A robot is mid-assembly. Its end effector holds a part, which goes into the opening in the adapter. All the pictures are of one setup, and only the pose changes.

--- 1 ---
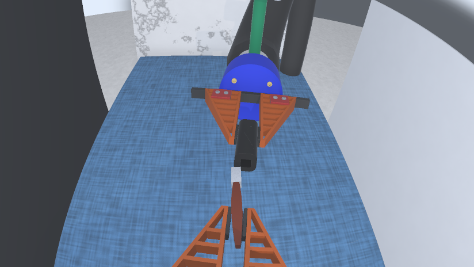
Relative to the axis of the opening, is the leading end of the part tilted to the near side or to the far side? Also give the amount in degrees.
2° to the near side
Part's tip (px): x=236, y=169
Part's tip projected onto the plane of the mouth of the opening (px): x=236, y=162

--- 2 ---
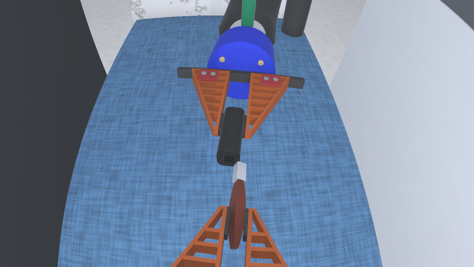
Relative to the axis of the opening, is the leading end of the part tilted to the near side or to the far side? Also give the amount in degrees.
0°
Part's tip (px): x=240, y=164
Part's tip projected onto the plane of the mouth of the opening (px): x=240, y=160

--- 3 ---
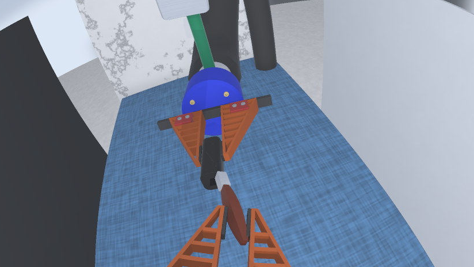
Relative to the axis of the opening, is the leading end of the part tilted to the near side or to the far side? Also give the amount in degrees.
3° to the far side
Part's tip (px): x=220, y=174
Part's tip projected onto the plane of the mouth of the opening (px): x=220, y=172

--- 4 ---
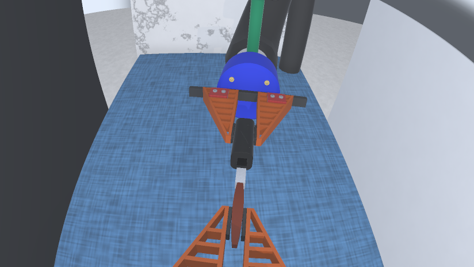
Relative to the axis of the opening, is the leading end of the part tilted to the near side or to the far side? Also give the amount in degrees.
0°
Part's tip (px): x=241, y=171
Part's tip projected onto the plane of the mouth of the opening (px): x=242, y=162

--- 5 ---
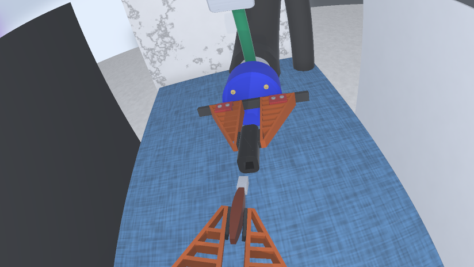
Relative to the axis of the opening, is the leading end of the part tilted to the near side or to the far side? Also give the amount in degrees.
11° to the far side
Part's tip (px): x=243, y=179
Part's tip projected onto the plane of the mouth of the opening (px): x=245, y=163

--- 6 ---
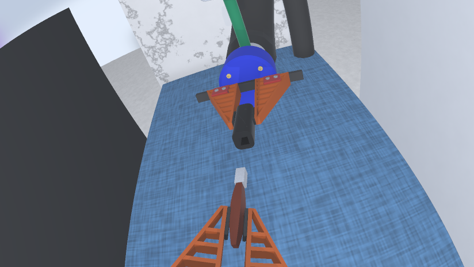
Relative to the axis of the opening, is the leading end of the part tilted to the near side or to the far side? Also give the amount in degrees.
1° to the near side
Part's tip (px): x=241, y=170
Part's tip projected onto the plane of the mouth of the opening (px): x=244, y=142

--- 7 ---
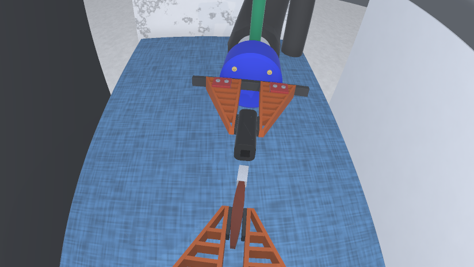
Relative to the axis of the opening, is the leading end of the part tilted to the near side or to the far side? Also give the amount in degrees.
0°
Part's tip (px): x=243, y=168
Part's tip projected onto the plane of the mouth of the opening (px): x=245, y=150

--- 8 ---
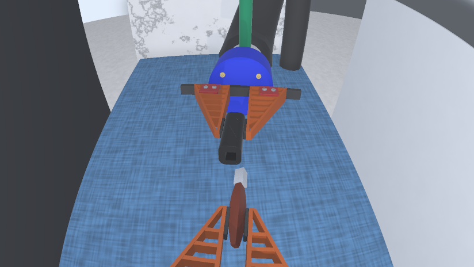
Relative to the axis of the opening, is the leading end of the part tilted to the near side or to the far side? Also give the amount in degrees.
0°
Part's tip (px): x=241, y=171
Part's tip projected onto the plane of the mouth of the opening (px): x=242, y=164
